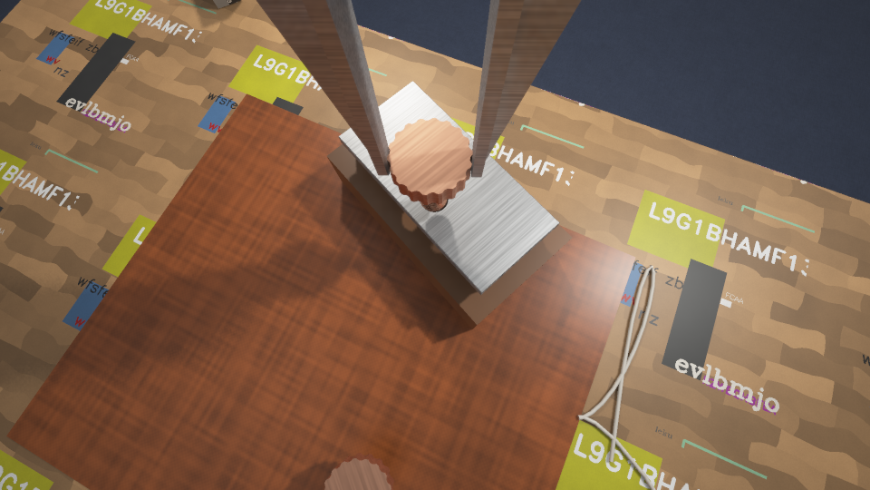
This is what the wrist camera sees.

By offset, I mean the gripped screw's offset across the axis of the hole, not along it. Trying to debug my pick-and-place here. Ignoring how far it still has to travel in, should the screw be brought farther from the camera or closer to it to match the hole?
Farther
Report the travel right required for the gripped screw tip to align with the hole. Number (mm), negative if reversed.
+0.7
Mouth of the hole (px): (434, 199)
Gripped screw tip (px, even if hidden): (433, 198)
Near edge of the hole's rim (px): (435, 212)
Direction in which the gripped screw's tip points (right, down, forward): [0.03, 0.28, 0.96]
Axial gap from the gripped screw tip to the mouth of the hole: 12.5 mm
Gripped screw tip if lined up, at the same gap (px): (433, 190)
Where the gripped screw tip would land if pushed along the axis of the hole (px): (433, 207)
